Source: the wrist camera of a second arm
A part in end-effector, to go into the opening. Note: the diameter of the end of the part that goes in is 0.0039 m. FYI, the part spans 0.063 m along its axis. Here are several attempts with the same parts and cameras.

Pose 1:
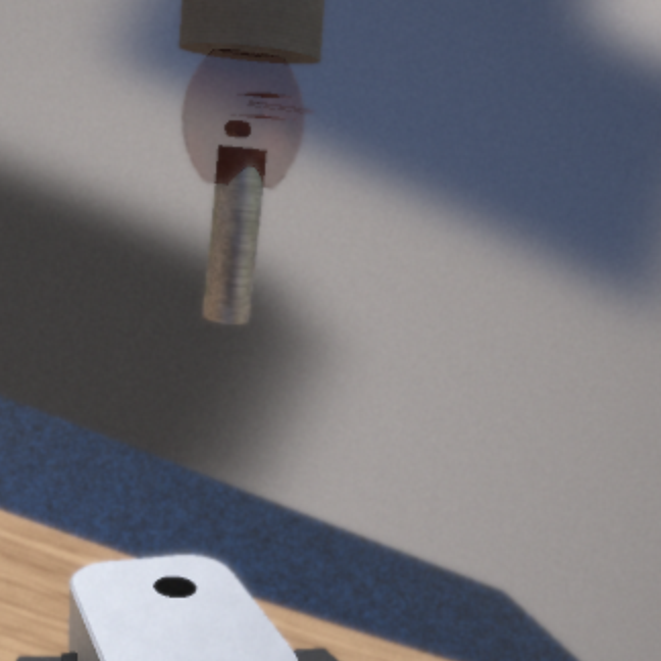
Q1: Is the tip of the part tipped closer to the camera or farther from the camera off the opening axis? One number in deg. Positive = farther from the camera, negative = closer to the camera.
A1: 1
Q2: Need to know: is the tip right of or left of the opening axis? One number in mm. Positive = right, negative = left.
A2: 2.5
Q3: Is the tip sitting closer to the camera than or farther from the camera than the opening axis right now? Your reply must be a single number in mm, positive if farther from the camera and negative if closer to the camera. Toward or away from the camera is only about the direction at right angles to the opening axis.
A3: -1.3
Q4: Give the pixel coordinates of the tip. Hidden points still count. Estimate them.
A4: [225, 318]

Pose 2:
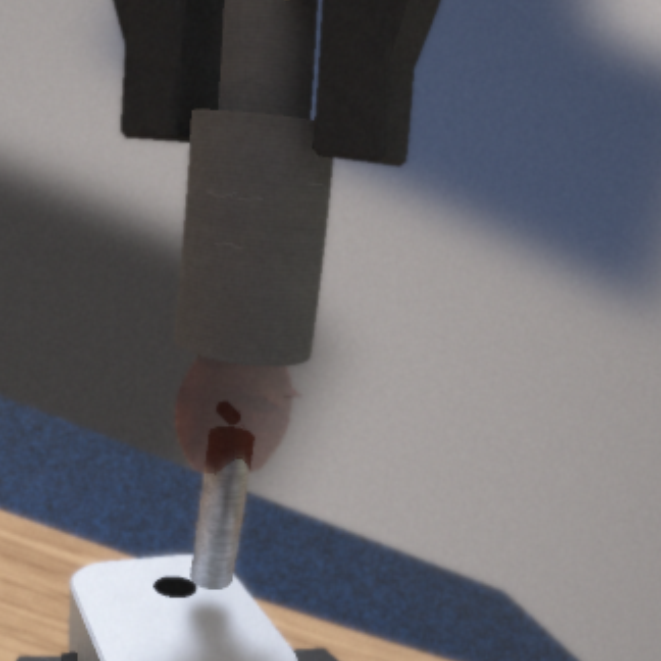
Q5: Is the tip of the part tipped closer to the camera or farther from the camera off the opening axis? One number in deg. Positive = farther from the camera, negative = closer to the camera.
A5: 1
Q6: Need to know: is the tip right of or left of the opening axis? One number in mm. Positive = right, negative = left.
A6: 3.2
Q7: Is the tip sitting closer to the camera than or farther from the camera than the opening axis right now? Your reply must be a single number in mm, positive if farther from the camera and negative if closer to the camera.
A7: -2.5
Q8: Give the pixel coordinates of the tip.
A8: [211, 579]

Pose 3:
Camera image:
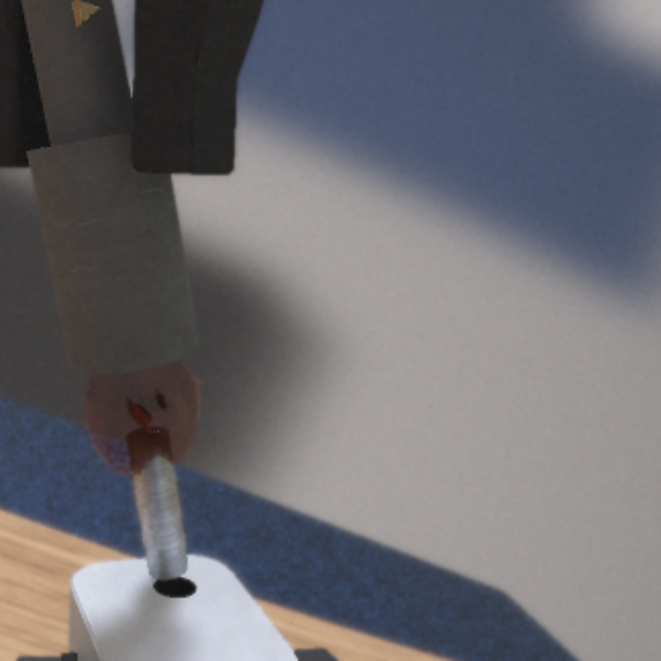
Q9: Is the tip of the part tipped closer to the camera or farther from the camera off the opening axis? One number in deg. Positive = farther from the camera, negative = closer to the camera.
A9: 3
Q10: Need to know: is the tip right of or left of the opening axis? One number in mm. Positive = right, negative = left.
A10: -0.8
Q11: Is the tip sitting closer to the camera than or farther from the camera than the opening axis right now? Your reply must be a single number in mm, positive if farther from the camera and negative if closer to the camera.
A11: 1.1
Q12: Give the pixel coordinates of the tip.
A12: [168, 569]
